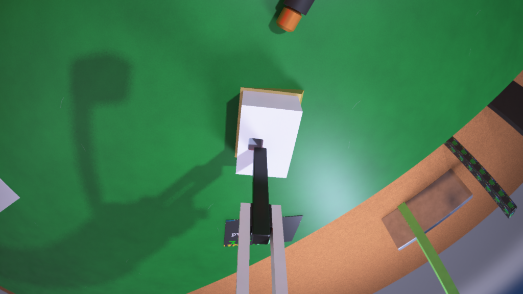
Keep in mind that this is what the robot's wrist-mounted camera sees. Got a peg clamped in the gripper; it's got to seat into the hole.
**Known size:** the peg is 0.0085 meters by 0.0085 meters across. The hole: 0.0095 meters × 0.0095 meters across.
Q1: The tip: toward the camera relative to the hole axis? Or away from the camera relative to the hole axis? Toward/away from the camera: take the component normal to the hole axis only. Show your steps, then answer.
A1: Tip at (259, 152), hole at (255, 144)
Gap along the axis ≈ 1.9 mm
Pushed straight in, it lands at (259, 150)
Its miss has a component of 5.8 px away from the camera
Scale that way ≈ 1.17 px/mm
Offset = 5.8 / 1.17 = 5.0 mm
Final answer: Away
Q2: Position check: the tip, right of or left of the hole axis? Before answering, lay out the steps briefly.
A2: Tip at (259, 152), hole at (255, 144)
Gap along the axis ≈ 1.9 mm
Pushed straight in, it lands at (259, 150)
Its miss has a component of 4.4 px right
Scale that way ≈ 1.47 px/mm
Offset = 4.4 / 1.47 = 3.0 mm
Final answer: Right
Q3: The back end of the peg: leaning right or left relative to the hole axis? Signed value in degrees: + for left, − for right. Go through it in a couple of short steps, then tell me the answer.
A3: Tip at (259, 152)
50 mm back along its center line: (260, 209)
If it were straight, that would be at (260, 209)
The difference has a component of 0.1 px left
At about 1.87 px/mm, that's 0.1 / 1.87 = 0.1 mm
Its back end leans asin(0.1 / 50) = 0° that way
Final answer: 0
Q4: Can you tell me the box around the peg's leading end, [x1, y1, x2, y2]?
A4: [253, 147, 265, 156]
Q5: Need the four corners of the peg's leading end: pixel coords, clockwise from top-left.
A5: (254, 147), (265, 148), (264, 156), (253, 155)
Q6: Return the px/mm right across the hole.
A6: 1.5
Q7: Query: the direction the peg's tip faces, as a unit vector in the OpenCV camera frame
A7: [-0.01, -0.60, 0.80]
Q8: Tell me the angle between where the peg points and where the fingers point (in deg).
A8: 0°
